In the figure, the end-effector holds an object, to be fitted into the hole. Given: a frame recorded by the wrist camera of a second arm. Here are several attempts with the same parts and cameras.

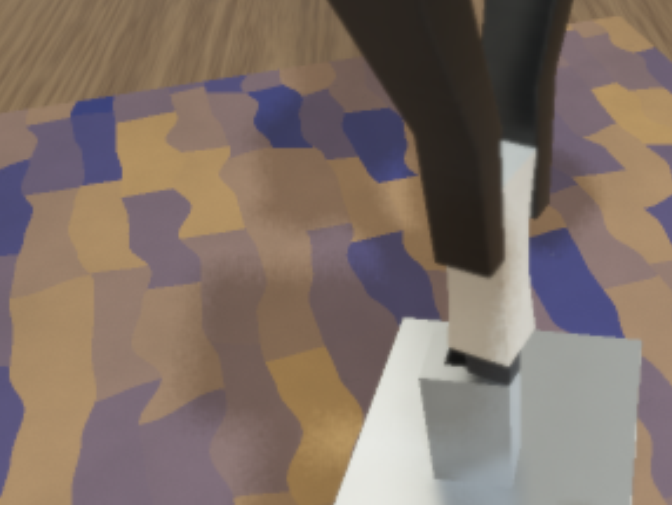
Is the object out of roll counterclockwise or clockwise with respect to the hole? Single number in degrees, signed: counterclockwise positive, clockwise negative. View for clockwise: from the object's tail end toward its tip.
-16.7
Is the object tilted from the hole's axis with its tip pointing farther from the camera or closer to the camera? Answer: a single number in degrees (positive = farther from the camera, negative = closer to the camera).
0.0

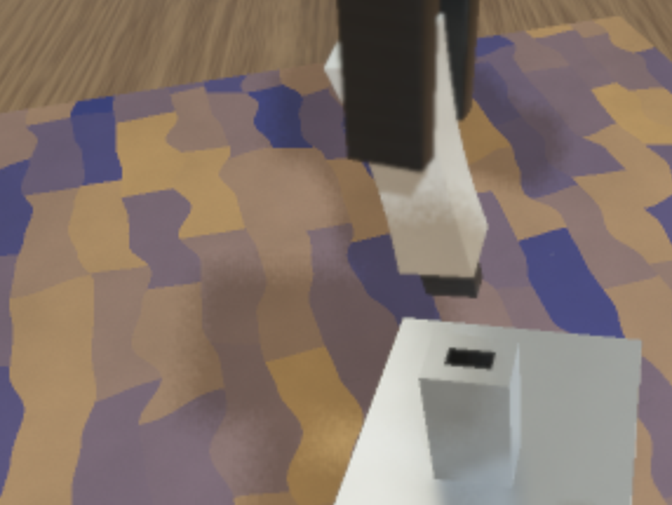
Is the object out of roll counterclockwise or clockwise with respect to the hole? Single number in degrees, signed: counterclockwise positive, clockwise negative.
-2.6
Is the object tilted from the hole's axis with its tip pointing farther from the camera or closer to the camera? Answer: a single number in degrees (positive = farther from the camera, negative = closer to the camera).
8.1

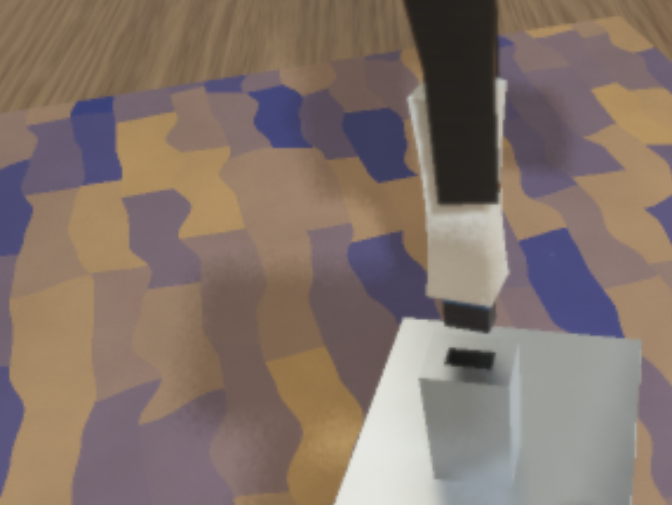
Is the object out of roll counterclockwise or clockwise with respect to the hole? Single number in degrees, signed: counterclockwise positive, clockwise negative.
-7.0
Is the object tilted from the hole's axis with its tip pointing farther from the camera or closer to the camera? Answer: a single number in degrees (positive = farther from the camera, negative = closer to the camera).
-4.5

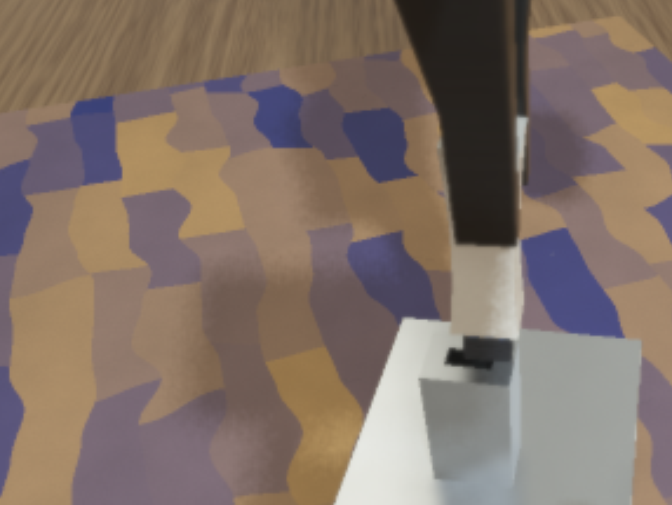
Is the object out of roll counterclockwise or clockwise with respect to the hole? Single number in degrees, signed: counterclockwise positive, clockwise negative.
2.6
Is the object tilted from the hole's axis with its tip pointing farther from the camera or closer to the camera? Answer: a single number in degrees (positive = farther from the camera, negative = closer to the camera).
-1.1

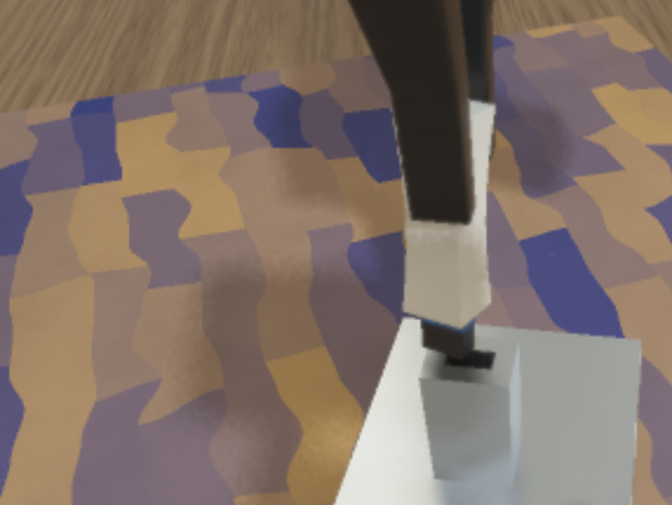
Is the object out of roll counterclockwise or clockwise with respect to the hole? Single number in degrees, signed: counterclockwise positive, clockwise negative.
-18.6
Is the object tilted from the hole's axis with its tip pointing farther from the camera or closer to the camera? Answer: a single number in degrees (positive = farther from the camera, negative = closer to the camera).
-11.3

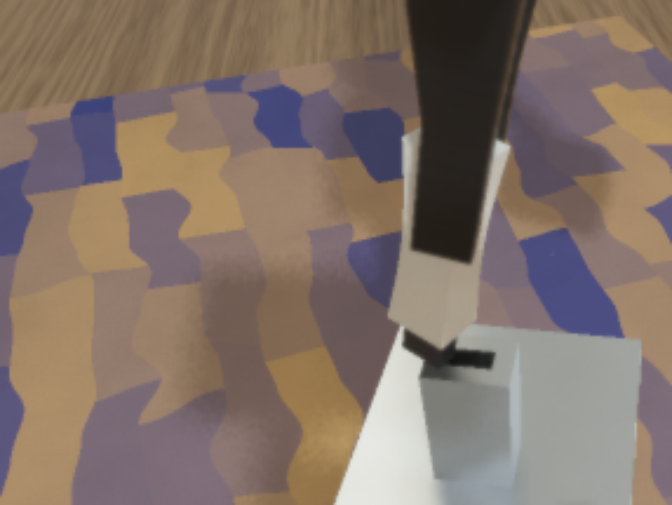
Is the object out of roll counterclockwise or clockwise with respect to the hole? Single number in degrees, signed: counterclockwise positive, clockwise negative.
-24.1

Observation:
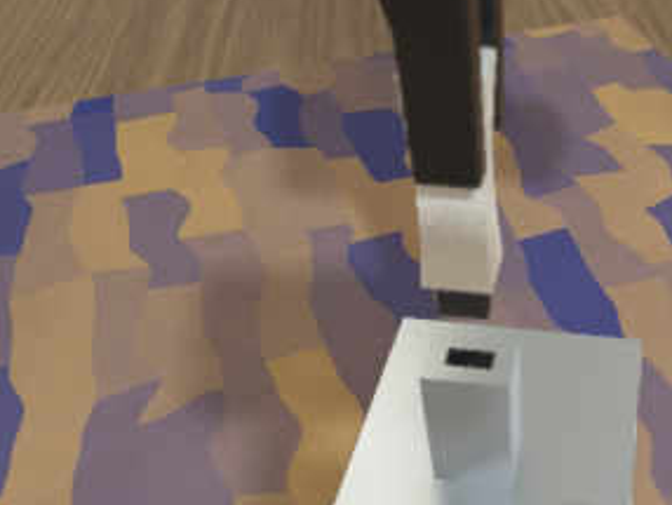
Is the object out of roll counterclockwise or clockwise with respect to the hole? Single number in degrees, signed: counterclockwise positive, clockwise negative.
0.0
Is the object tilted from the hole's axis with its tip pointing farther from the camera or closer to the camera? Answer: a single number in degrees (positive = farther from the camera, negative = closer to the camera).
0.0

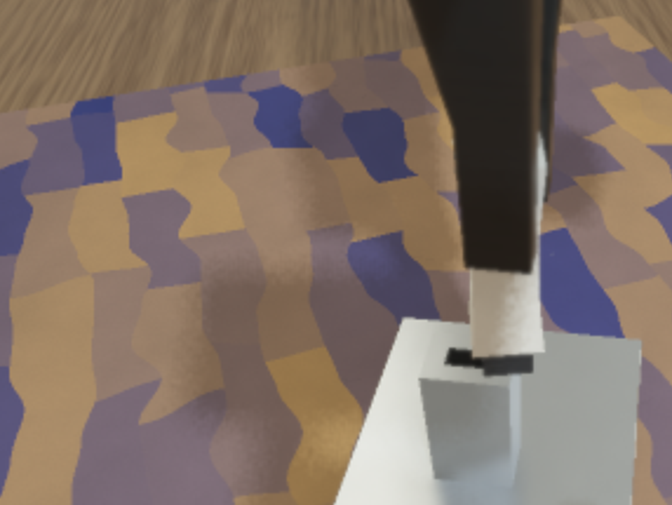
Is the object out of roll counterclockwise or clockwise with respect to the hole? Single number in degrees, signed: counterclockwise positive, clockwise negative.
13.7
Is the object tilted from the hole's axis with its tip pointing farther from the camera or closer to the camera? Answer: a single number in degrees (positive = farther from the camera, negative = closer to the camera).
3.0
